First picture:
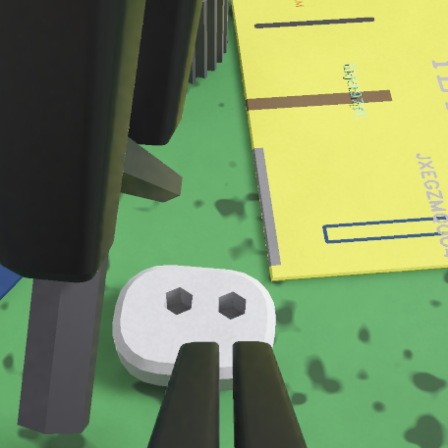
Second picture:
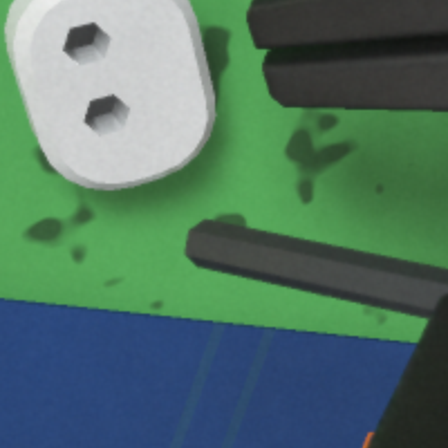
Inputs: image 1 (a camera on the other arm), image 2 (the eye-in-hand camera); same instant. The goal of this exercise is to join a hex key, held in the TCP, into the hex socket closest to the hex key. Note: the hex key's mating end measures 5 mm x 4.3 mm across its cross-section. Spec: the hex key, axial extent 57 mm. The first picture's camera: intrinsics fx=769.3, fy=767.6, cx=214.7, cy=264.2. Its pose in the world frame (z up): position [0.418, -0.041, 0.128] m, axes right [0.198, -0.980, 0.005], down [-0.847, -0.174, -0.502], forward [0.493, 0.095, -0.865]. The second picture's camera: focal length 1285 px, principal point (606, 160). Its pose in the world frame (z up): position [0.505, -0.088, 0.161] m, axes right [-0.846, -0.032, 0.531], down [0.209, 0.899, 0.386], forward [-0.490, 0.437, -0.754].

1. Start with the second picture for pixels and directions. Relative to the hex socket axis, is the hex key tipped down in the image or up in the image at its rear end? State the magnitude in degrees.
up, 3°
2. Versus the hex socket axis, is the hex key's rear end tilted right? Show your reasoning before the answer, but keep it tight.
Leading end at (198, 242)
20 mm back along its center line: (362, 277)
If it were straight, that would be at (263, 338)
The difference has a component of 118.1 px right
At about 10.76 px/mm, that's 118.1 / 10.76 = 11.0 mm
Its rear end leans asin(11.0 / 20) = 33° that way, so its leading end points left
Answer: yes
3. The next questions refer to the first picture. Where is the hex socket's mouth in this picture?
(178, 300)
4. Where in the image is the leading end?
(165, 184)
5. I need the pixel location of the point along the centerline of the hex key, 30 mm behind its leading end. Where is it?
(135, 169)
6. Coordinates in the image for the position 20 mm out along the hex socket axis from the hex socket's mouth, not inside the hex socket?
(173, 241)
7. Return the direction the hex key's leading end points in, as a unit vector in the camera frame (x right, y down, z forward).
[0.04, -0.06, 1.00]
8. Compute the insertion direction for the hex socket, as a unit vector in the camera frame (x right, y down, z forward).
[-0.01, 0.50, 0.86]
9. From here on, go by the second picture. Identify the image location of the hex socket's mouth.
(107, 115)
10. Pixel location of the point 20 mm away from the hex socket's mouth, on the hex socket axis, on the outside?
(150, 180)
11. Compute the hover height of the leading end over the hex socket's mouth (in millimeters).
35.8 mm
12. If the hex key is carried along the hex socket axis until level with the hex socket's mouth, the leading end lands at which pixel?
(113, 115)
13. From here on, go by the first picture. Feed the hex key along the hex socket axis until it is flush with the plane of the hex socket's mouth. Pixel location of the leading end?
(176, 304)
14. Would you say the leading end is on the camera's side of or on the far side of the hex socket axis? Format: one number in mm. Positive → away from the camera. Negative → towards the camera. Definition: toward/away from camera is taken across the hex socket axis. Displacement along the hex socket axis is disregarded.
-0.6
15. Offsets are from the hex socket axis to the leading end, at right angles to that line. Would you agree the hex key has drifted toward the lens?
Yes
